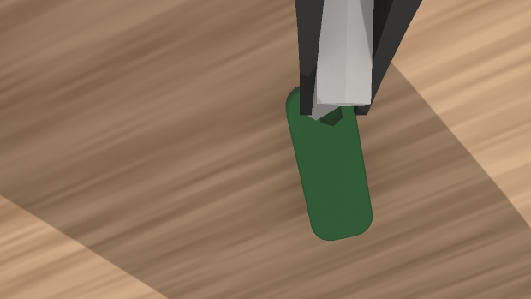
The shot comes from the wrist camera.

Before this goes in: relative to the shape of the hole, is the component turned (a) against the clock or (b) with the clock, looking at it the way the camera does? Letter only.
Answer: b

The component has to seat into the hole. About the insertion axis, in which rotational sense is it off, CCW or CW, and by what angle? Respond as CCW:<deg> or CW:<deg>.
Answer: CW:12.7

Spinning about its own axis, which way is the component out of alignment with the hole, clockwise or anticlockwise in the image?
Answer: It's out clockwise.

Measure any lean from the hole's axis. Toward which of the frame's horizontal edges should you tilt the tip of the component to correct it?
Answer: Toward the top edge

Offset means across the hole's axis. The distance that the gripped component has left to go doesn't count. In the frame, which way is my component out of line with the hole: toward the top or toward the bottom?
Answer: top

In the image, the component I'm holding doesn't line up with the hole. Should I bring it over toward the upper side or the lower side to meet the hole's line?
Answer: lower

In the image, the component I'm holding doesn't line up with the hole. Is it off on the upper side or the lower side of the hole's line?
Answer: upper

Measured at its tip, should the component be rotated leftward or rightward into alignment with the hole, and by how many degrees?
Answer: Leftward, 1.7°

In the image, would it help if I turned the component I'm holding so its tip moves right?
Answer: No

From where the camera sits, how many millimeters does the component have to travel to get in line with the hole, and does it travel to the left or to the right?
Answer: 7.9 mm, to the right

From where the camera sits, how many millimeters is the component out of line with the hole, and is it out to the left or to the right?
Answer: 7.9 mm, to the left
